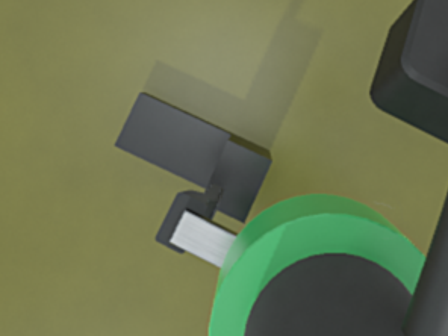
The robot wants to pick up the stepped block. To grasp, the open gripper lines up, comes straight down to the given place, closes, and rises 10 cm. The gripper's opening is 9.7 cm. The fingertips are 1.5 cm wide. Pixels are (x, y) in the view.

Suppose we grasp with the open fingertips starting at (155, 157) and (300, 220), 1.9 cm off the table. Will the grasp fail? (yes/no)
no
